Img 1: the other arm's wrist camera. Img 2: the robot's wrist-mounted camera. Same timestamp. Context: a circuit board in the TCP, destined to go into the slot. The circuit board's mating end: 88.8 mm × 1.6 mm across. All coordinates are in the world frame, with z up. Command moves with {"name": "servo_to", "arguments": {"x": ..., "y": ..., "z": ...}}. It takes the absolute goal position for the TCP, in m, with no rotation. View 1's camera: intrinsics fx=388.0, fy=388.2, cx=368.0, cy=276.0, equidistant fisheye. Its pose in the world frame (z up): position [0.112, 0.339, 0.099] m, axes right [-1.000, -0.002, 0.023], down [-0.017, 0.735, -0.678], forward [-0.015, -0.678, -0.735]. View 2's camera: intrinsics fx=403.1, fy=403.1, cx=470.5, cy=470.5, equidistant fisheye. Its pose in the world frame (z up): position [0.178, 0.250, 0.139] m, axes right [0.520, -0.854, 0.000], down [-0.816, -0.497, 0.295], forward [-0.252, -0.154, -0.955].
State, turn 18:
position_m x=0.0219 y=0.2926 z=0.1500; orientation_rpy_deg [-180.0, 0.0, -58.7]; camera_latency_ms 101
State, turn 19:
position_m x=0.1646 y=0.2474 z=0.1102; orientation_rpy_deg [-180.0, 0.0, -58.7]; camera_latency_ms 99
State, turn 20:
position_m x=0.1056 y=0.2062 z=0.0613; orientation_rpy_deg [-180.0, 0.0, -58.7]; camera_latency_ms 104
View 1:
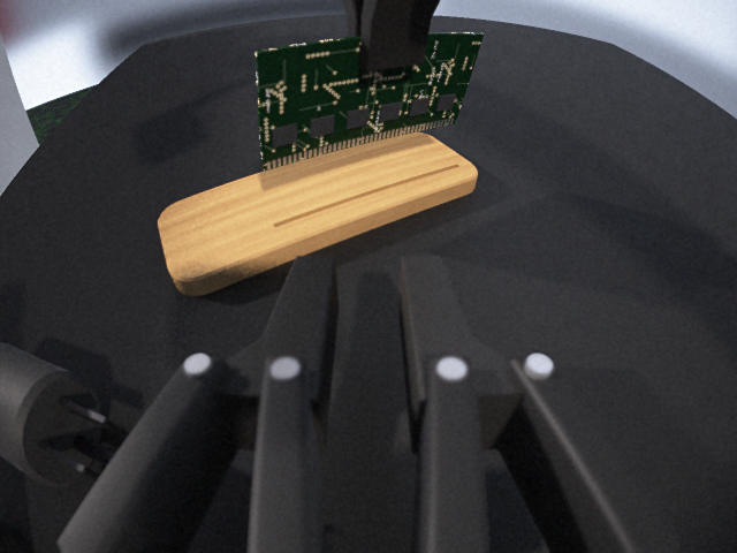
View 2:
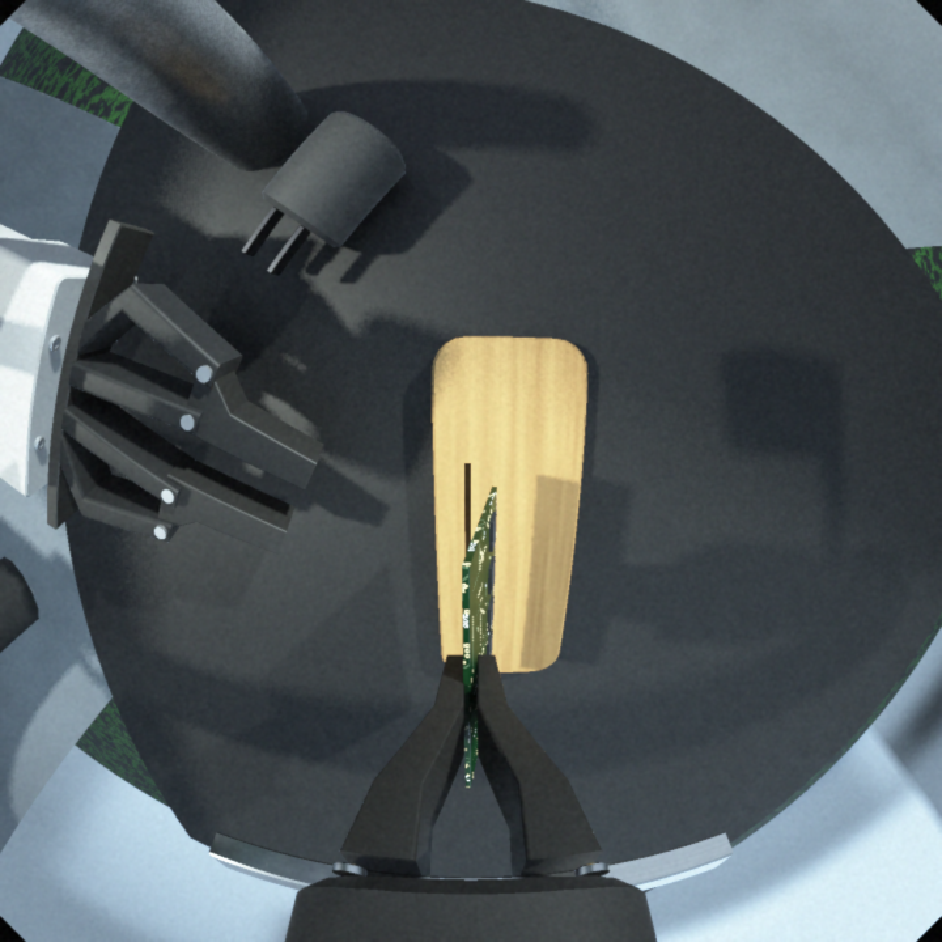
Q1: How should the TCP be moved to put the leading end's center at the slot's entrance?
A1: {"name": "servo_to", "arguments": {"x": 0.1024, "y": 0.2138, "z": 0.0428}}
